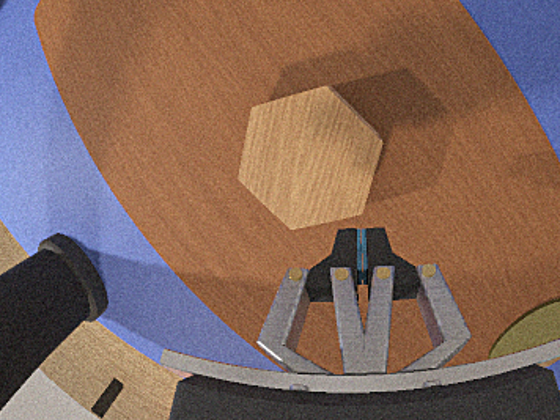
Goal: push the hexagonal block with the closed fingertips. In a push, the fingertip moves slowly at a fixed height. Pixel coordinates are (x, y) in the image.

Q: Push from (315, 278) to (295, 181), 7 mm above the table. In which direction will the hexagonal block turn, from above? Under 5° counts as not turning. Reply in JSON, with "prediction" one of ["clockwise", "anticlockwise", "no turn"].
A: {"prediction": "clockwise"}
